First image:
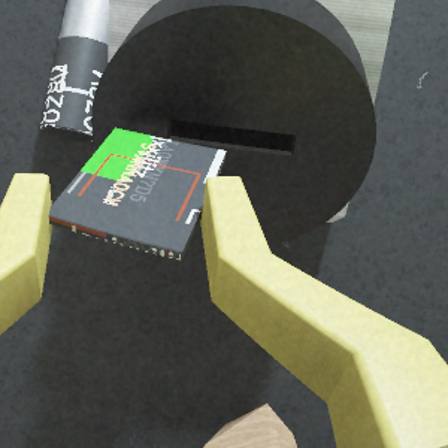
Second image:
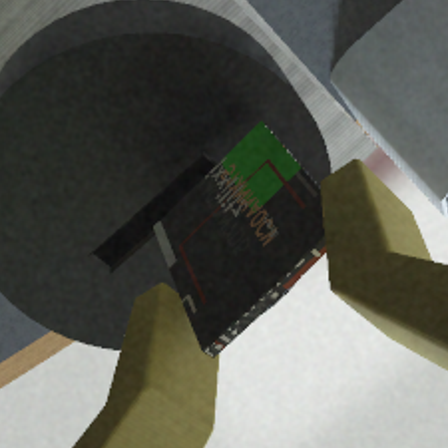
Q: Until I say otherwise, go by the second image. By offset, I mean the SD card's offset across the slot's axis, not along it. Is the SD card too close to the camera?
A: Yes.
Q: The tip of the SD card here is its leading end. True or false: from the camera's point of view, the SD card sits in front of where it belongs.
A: True
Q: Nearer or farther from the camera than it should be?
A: nearer
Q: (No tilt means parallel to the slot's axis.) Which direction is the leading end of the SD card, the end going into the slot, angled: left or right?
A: left
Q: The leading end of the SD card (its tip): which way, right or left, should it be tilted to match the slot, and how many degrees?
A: Right, 6°
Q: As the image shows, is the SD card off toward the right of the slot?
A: Yes
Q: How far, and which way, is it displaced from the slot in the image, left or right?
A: 10.0 mm right
